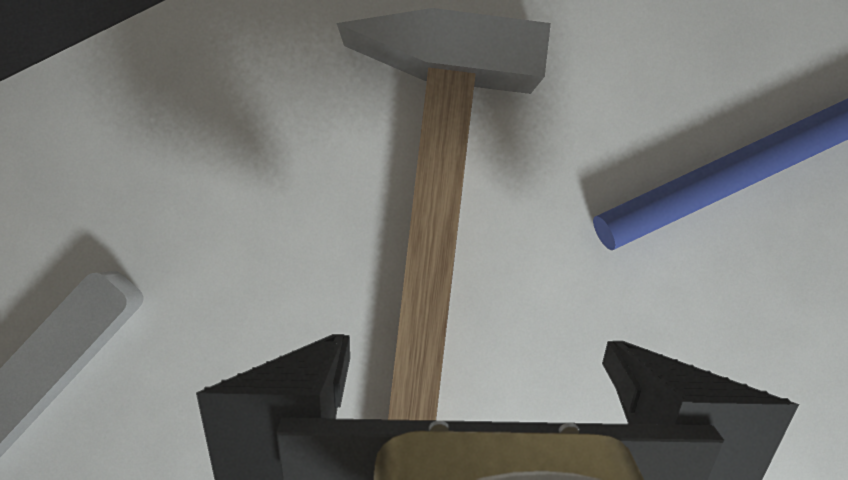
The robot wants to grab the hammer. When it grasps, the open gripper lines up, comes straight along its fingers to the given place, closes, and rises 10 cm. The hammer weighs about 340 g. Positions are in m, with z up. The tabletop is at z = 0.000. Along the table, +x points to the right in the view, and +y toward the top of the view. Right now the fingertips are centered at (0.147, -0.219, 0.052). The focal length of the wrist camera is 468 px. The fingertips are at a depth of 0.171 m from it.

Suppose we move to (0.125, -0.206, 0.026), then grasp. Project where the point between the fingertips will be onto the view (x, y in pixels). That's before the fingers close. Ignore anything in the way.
(417, 302)

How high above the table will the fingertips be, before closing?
0.026 m

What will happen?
The fingers miss it, and close on air.

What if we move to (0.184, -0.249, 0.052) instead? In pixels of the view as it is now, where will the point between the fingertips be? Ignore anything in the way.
(578, 429)

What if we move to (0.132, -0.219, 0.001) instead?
(432, 324)

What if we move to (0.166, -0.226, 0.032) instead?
(518, 354)

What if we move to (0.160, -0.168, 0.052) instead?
(514, 207)

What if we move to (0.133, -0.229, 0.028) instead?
(436, 359)

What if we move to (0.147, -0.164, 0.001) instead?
(462, 208)

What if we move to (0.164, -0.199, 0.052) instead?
(524, 292)
